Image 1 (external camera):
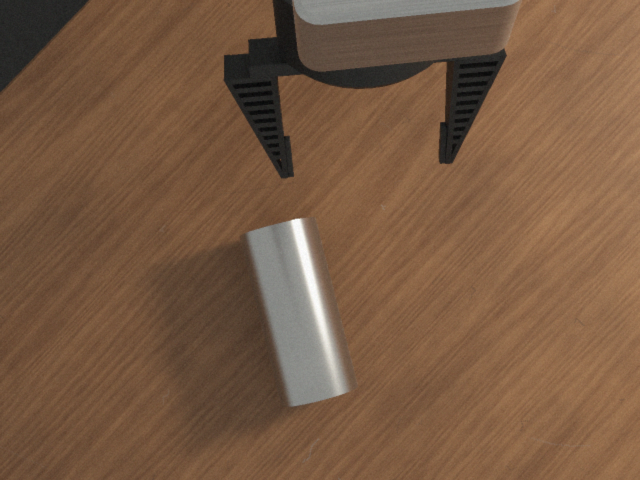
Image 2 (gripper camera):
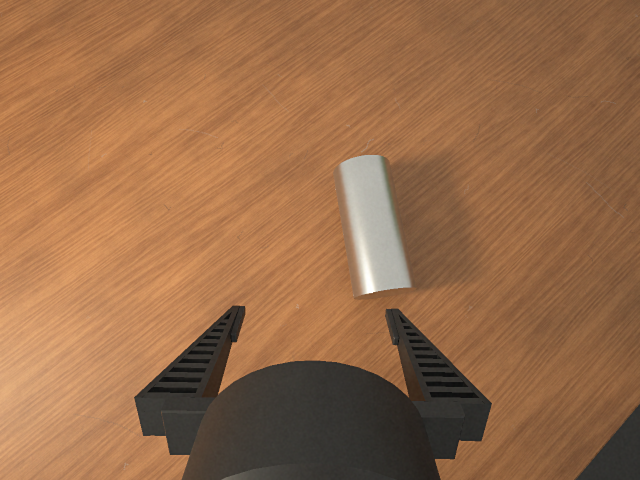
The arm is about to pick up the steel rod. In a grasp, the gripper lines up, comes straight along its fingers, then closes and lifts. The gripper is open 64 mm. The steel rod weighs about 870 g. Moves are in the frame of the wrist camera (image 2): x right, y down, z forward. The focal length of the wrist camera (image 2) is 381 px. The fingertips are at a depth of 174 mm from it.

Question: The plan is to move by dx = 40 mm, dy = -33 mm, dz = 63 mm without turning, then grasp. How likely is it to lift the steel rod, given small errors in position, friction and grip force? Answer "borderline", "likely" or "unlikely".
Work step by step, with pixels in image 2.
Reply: Open fingertips: [329, 238] and [432, 240]
Their height above the table: 36 mm
Way in: clear.
The fingers overlap it by 7 mm from their tips.
They meet a corner or a slope.
That's too steep for friction to hold.
Answer: unlikely

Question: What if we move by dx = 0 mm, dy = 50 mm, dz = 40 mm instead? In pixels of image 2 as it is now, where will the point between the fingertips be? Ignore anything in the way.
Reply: [316, 385]

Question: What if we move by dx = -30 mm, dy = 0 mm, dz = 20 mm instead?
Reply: [258, 303]

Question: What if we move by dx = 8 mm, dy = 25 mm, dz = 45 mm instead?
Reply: [330, 339]

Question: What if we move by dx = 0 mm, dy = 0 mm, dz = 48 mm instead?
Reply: [316, 295]
